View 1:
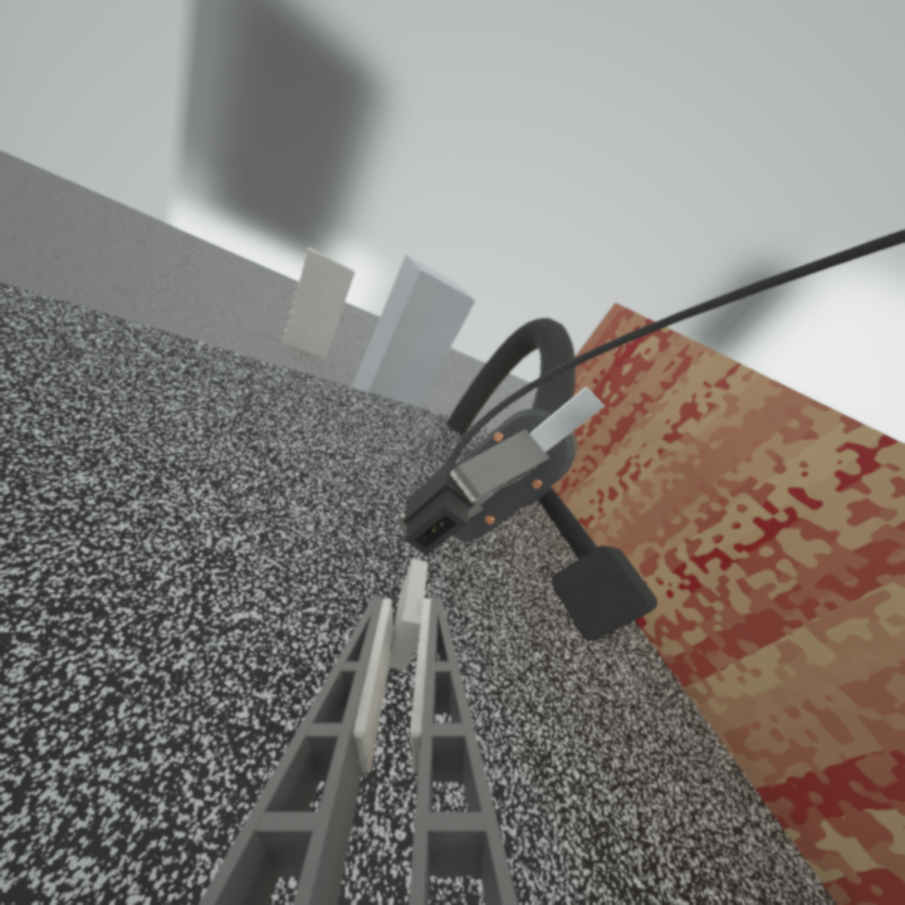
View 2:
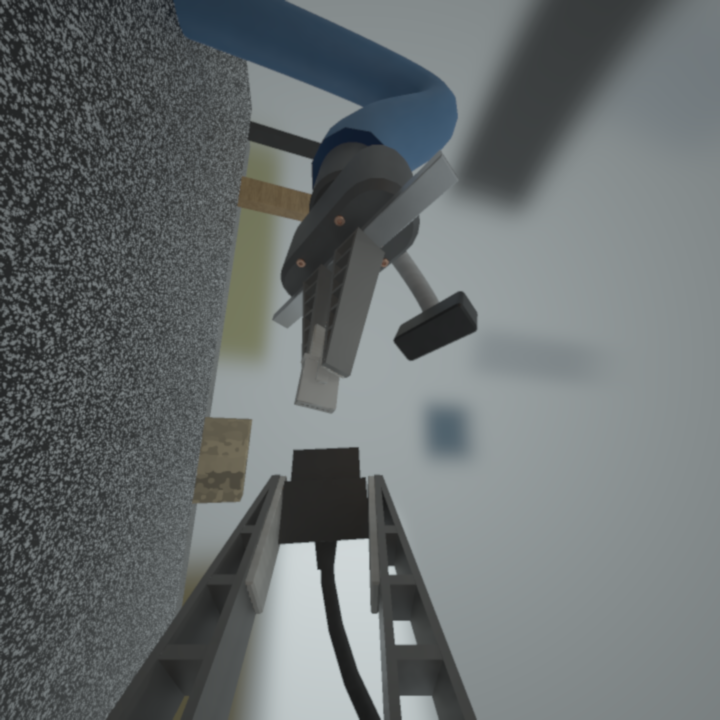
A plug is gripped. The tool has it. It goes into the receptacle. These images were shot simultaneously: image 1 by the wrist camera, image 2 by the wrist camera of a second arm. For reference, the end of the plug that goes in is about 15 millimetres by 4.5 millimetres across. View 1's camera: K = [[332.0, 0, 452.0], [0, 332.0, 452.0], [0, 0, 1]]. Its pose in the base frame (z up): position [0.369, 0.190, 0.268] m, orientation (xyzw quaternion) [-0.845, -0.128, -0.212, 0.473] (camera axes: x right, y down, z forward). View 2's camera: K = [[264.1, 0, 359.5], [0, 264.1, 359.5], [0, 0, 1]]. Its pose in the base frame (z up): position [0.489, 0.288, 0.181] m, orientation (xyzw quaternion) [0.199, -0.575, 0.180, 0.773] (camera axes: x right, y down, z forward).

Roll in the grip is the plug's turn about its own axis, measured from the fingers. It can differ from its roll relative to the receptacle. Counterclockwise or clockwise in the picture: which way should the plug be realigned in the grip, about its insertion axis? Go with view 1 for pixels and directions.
counterclockwise
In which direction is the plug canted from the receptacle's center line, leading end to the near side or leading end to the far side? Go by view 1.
far side
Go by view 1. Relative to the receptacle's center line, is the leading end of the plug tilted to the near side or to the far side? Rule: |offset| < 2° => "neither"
far side
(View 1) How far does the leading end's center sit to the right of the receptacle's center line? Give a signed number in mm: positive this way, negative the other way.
-4.2
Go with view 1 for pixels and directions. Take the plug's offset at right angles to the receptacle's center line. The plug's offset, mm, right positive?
-4.2 mm
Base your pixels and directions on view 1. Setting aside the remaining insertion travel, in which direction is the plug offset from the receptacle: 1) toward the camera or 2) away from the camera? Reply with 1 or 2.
2
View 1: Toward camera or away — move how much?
3.1 mm toward the camera.
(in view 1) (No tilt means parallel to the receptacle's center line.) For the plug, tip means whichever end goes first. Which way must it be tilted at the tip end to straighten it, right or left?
right
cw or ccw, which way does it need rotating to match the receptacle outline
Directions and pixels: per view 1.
cw
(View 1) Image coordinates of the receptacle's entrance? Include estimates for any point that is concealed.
(435, 532)
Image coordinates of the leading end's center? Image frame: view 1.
(413, 579)
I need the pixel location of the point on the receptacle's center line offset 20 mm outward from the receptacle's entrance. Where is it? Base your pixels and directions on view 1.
(427, 583)
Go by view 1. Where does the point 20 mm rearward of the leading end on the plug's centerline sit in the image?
(404, 644)
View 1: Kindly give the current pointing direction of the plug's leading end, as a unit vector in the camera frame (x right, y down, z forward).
[0.00, -0.41, 0.91]
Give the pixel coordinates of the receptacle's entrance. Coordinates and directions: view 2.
(327, 452)
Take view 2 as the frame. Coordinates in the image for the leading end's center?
(315, 407)
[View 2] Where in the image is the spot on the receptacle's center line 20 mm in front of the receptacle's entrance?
(328, 396)
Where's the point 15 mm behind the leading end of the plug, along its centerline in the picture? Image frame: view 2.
(320, 373)
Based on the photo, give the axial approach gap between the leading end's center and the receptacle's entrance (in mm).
16.7 mm
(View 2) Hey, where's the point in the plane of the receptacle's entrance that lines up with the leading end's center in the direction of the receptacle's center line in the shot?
(313, 454)
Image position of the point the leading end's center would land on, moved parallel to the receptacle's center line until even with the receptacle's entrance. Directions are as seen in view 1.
(421, 537)
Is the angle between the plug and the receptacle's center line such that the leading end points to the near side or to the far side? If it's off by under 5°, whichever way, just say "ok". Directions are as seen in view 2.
ok
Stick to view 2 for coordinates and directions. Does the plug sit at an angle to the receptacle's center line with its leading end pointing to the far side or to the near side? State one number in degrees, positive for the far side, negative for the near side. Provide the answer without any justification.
0
